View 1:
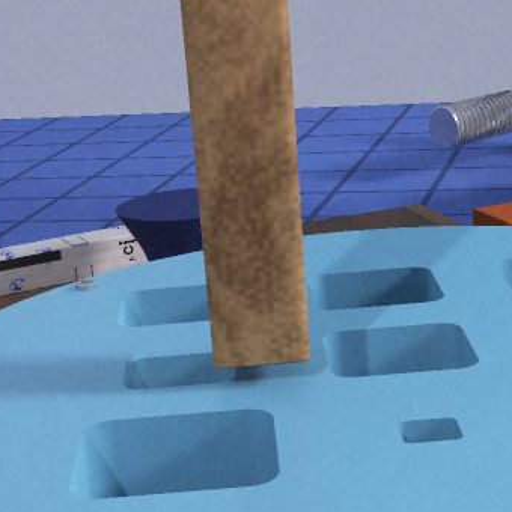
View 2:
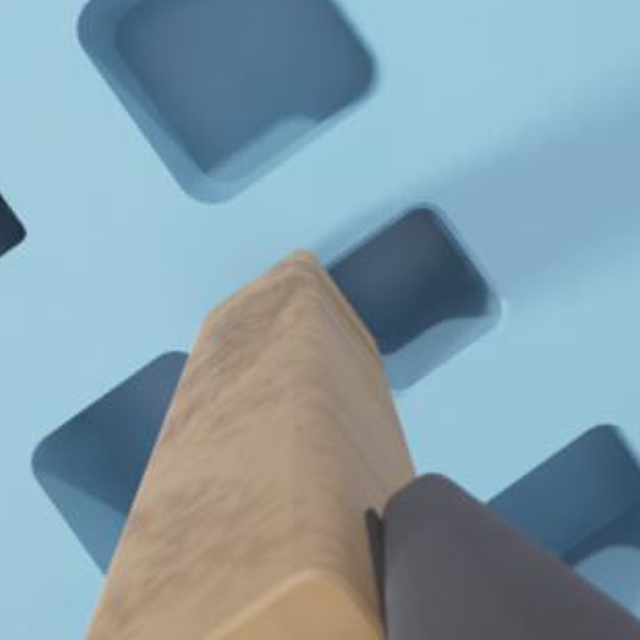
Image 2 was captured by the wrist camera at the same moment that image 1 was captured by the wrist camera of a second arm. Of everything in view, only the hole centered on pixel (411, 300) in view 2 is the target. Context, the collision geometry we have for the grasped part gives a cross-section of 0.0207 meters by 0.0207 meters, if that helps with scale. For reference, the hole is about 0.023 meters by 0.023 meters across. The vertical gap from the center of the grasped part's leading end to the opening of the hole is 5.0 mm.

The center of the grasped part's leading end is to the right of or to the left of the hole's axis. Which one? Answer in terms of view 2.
left

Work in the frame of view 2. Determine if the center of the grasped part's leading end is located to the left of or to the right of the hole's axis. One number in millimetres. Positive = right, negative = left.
-19

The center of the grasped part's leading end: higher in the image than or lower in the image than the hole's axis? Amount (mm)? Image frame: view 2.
lower, 4 mm

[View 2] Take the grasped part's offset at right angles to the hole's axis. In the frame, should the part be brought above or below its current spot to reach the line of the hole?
Above

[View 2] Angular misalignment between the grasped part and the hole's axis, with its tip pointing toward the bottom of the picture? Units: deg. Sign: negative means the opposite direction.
0

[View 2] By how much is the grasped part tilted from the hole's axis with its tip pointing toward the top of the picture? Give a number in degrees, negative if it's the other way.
0
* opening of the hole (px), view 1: (179, 367)
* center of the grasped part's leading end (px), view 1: (260, 350)
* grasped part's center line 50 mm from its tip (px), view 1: (242, 118)
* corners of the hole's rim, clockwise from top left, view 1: (131, 355), (230, 346), (231, 380), (126, 389)
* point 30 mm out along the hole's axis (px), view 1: (166, 236)
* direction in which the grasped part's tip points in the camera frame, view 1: [0.08, 0.91, 0.40]
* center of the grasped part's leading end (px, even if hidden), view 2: (289, 334)
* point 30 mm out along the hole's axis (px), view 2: (436, 347)
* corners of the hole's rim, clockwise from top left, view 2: (310, 283), (428, 199), (512, 317), (394, 401)
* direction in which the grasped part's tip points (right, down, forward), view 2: [0.00, 0.00, 1.00]
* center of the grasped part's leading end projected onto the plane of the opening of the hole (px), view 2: (289, 327)
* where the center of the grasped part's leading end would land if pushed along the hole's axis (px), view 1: (262, 371)
